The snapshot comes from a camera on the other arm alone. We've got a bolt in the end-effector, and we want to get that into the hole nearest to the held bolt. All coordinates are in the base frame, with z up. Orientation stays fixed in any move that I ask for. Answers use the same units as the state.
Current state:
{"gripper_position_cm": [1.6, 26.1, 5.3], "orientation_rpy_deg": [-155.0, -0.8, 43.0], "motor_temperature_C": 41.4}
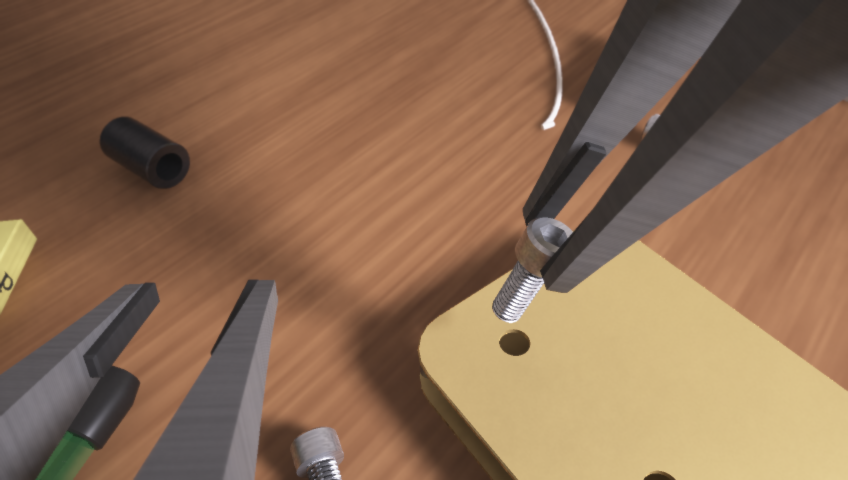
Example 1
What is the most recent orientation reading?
[-155.0, -0.8, 43.0]

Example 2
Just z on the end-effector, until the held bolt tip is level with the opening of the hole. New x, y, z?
[1.6, 26.1, 3.8]

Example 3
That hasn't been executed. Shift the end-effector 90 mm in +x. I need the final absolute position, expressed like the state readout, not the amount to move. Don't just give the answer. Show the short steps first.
Now at [1.6, 26.1, 5.3]
Move by [9.0, 0.0, 0.0]
x: 1.6 + 9.0 = 10.6
y: 26.1 + 0.0 = 26.1
z: 5.3 + 0.0 = 5.3
Answer: [10.6, 26.1, 5.3]
